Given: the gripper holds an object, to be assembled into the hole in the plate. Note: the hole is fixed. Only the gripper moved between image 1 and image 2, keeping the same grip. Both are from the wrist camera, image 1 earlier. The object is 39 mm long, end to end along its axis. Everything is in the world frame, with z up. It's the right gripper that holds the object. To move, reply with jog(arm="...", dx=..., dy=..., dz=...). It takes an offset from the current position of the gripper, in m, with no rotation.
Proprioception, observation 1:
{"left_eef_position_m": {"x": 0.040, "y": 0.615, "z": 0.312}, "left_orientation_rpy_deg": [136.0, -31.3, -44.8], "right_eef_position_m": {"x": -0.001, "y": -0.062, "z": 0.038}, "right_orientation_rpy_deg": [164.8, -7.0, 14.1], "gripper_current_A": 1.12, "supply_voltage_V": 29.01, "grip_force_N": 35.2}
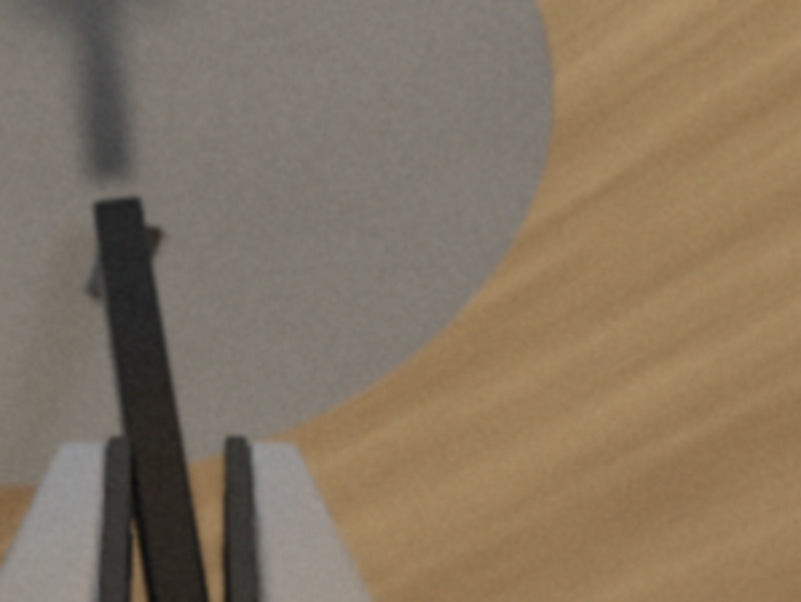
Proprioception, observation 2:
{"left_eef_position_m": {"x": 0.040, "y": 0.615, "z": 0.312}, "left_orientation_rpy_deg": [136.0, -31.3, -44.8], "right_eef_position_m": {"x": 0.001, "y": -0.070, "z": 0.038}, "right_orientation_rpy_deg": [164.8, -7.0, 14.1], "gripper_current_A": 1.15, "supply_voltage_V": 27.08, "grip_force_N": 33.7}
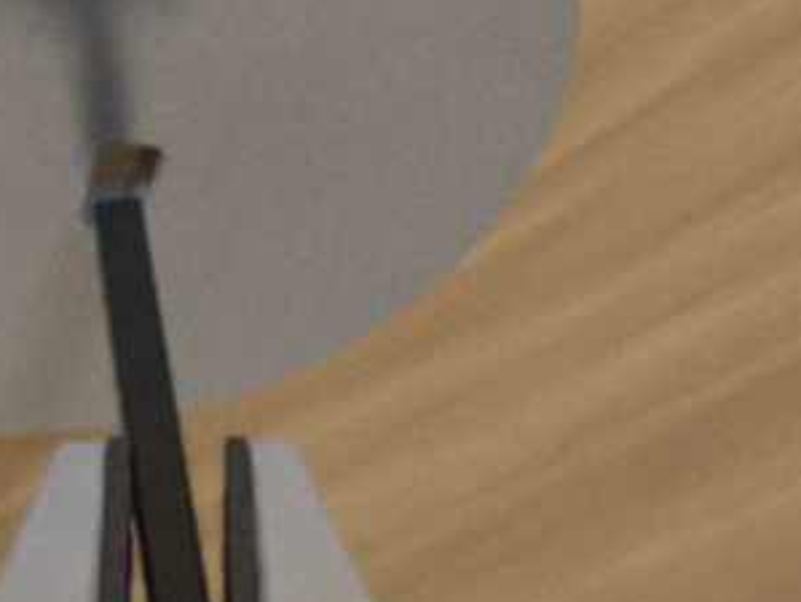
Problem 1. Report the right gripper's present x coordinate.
0.001
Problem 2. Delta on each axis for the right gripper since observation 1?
{"x": 0.002, "y": -0.008, "z": 0.000}
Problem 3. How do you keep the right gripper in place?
jog(arm="right", dx=0.000, dy=0.000, dz=0.000)
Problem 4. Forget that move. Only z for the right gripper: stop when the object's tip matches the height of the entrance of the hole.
jog(arm="right", dx=0.000, dy=0.000, dz=-0.004)
